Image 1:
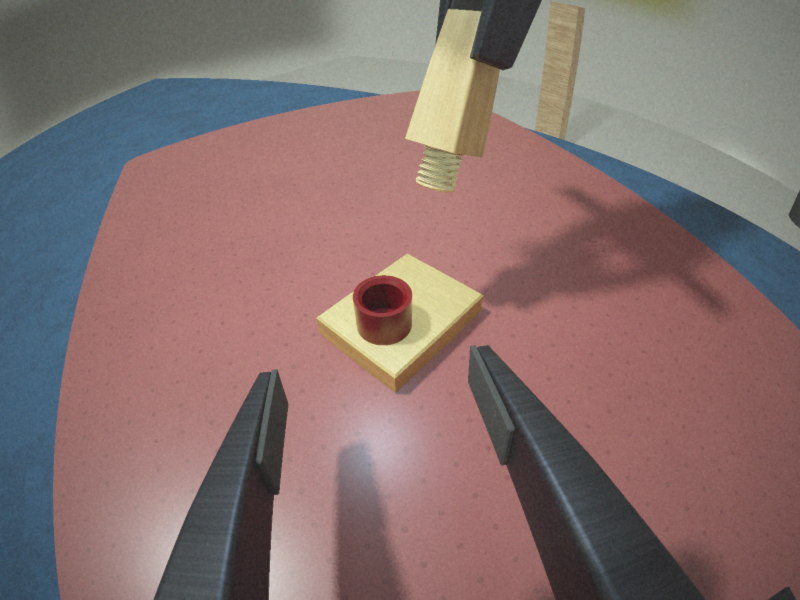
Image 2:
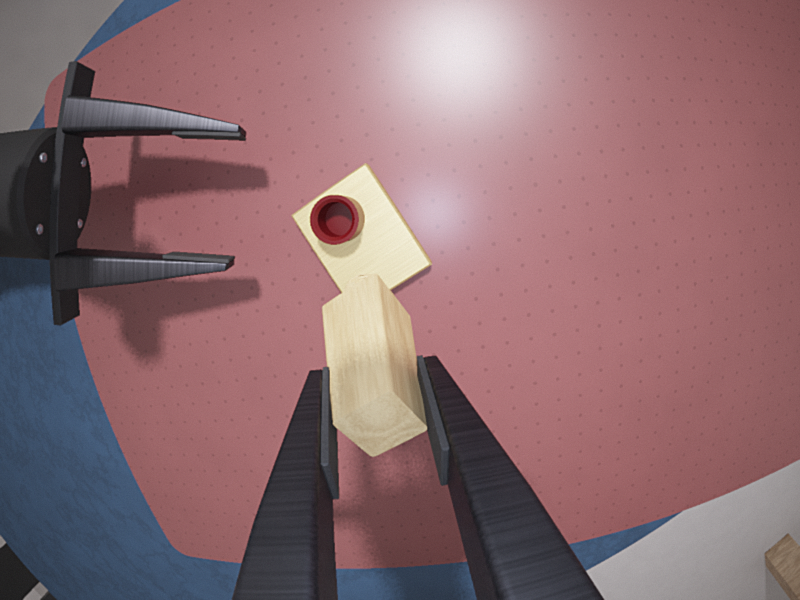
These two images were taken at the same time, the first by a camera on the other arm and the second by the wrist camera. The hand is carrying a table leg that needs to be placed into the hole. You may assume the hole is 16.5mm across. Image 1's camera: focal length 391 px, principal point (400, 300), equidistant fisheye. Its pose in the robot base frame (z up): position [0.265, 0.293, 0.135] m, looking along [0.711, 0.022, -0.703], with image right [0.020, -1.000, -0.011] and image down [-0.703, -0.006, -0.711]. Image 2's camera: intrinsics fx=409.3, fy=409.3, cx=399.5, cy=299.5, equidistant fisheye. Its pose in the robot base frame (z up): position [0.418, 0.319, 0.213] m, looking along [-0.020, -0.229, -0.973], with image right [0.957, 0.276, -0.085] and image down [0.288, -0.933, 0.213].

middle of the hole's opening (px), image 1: (382, 294)
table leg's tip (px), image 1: (434, 186)
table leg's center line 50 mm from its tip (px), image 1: (466, 62)
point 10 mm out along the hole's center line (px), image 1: (381, 275)
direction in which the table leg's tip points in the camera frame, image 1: [-0.22, 0.86, 0.46]
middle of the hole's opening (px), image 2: (333, 219)
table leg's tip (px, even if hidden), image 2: (364, 291)
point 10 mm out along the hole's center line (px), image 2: (328, 220)
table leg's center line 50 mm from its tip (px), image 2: (374, 377)
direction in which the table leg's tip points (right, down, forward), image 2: [-0.13, -0.49, 0.86]
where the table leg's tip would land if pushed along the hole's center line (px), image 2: (376, 277)
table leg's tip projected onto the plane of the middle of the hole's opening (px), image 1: (431, 253)

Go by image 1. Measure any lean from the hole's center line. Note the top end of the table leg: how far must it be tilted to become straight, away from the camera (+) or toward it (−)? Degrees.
-16.9°

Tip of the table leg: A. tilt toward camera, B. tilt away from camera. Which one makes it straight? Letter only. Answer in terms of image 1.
B

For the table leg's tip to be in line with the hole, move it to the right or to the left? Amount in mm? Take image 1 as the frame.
left, 20.2 mm

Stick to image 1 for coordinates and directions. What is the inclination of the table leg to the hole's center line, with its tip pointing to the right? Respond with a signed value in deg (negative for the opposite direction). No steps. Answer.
-13.0

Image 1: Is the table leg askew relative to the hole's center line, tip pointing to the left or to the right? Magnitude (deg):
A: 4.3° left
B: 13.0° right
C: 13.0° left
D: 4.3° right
C

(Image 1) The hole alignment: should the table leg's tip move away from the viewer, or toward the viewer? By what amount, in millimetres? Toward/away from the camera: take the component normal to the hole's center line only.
toward, 26.2 mm

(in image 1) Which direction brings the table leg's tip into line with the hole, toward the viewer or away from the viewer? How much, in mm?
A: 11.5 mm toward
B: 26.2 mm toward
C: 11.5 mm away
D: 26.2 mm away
B

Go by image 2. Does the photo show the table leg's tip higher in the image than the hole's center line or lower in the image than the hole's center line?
lower

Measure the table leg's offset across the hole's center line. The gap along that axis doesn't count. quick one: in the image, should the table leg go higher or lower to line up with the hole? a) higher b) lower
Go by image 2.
a
